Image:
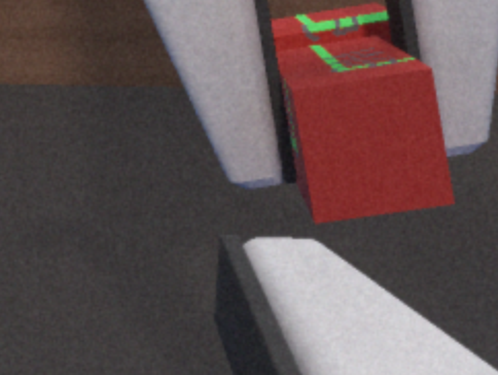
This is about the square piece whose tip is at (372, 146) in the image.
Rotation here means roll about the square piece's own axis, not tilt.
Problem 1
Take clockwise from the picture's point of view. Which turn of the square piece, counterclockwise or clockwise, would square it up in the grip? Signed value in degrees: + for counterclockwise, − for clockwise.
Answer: 0
